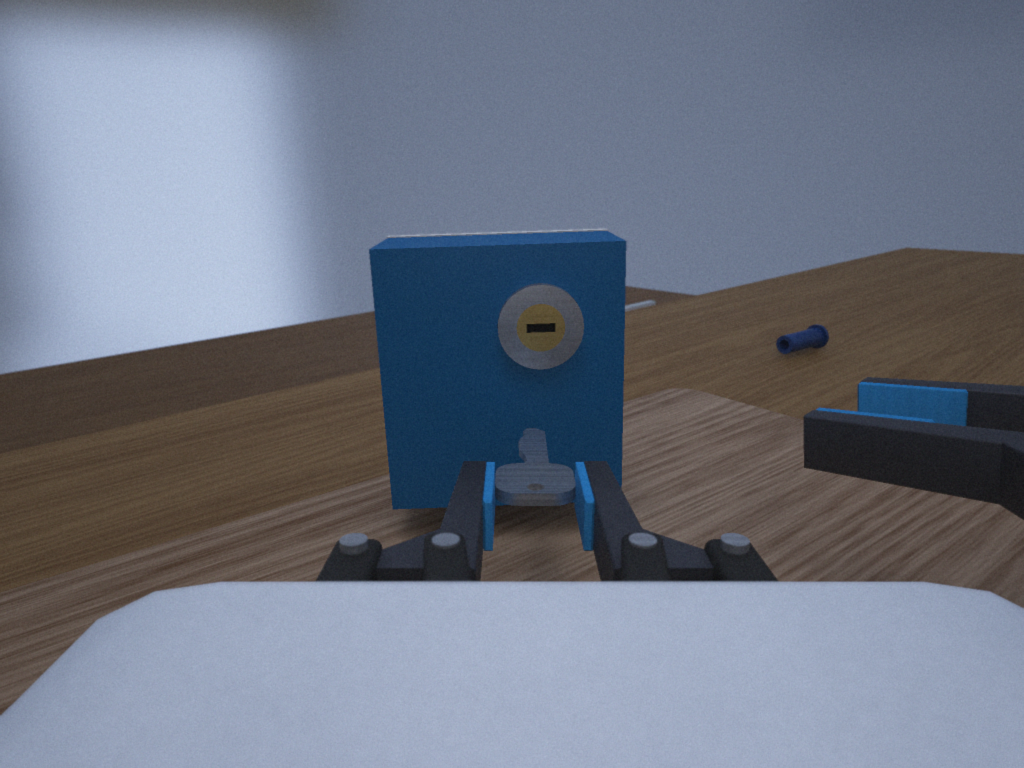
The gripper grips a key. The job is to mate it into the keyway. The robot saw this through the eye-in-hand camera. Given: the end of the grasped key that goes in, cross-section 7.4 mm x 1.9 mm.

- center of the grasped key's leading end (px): (531, 431)
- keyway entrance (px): (540, 327)
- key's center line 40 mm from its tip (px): (535, 487)
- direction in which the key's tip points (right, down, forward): [0.01, -0.25, 0.97]
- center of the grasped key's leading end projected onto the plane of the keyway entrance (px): (530, 428)

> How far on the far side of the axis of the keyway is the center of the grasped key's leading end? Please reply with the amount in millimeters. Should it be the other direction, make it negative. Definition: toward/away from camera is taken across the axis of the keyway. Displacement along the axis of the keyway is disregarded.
28

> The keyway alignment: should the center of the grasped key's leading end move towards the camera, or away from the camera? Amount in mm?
towards, 28 mm

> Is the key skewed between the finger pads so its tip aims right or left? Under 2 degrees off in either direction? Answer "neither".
neither

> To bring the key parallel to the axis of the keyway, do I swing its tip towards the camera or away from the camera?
towards

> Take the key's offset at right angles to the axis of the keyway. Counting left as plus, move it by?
-8 mm
